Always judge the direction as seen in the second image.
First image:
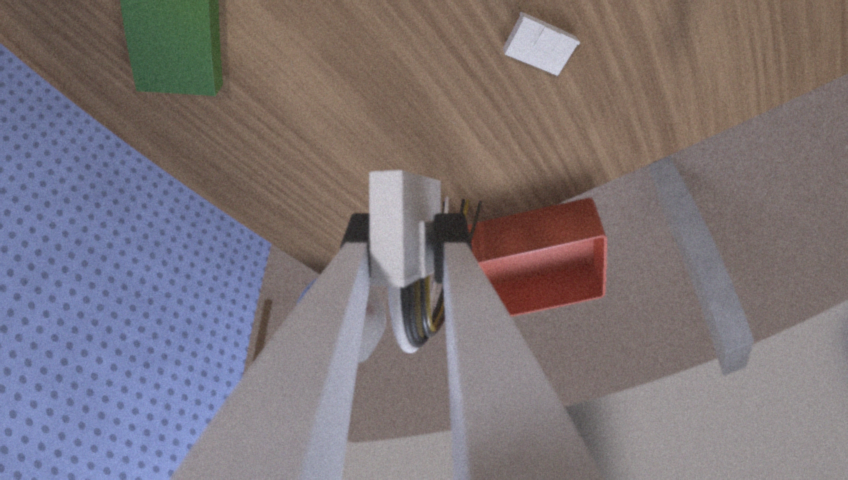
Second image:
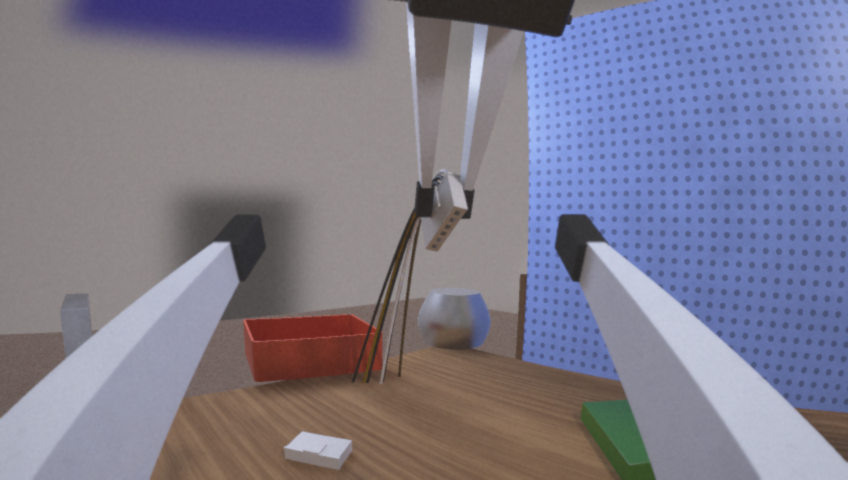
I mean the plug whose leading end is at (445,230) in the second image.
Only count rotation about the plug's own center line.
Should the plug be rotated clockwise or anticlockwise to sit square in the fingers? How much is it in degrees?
16 degrees anticlockwise

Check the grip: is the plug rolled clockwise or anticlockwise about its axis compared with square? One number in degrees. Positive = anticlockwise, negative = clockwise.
-16
